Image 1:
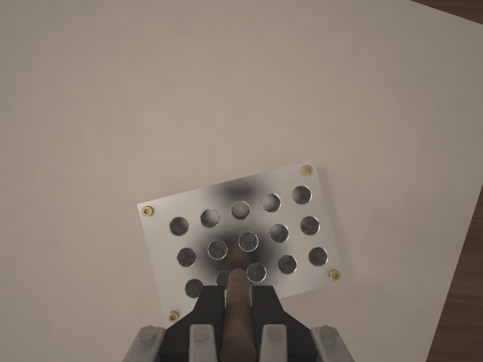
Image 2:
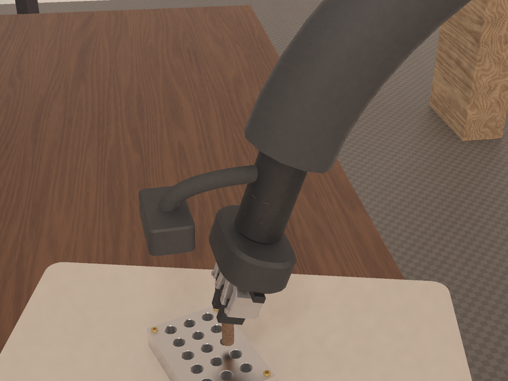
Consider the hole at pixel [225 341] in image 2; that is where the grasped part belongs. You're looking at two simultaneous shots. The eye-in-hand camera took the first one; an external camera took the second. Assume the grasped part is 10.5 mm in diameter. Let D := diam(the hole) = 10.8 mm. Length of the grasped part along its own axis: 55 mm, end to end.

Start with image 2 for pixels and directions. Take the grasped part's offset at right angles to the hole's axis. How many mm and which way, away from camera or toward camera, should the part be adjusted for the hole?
10.3 mm away from the camera.
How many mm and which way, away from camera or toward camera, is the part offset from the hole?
10.3 mm toward the camera.
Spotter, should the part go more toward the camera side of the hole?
No
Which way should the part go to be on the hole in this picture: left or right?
left
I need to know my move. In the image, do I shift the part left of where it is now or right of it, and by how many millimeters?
Left of it, 1.9 mm
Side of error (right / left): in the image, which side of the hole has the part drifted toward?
Right
